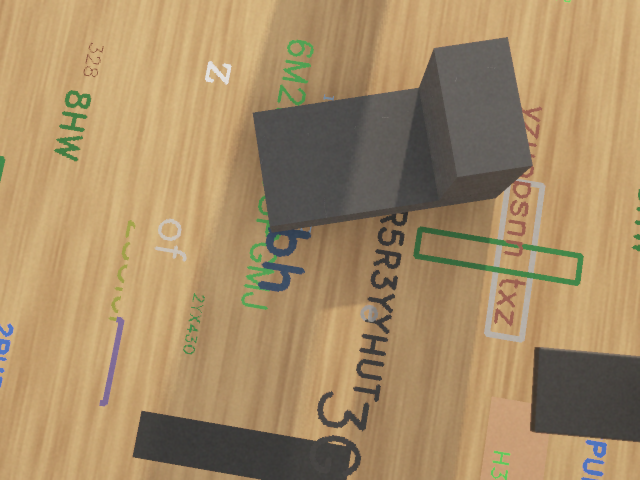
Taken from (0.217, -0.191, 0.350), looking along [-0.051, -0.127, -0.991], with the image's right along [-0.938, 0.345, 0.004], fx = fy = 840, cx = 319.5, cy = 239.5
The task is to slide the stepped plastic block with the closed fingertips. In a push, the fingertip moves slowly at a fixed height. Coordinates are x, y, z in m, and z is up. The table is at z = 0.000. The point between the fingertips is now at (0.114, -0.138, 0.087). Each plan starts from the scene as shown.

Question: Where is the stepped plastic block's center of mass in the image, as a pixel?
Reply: (414, 143)

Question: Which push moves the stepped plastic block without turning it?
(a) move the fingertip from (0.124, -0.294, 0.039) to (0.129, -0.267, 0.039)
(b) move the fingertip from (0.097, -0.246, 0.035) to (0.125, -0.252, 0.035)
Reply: (b)

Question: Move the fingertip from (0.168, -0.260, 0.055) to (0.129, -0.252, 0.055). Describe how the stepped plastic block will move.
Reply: It slides along with almost no turn.

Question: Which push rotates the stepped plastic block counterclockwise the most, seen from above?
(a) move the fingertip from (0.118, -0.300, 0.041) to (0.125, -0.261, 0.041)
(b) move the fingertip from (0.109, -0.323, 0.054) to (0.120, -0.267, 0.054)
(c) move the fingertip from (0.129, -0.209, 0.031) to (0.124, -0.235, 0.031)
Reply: (c)
